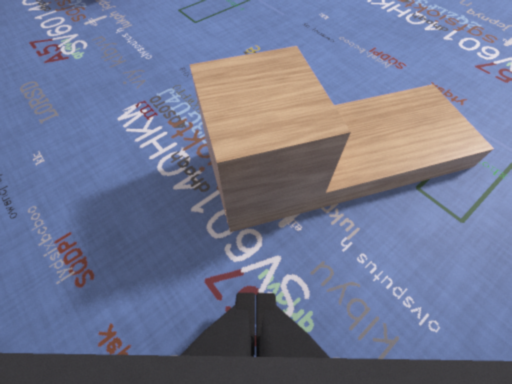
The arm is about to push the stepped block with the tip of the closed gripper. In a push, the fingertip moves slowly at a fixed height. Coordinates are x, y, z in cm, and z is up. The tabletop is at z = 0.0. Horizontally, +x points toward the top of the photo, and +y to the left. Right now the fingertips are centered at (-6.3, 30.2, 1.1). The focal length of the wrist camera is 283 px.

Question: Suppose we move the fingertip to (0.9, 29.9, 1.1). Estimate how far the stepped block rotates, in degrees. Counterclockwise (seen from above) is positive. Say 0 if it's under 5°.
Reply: -21
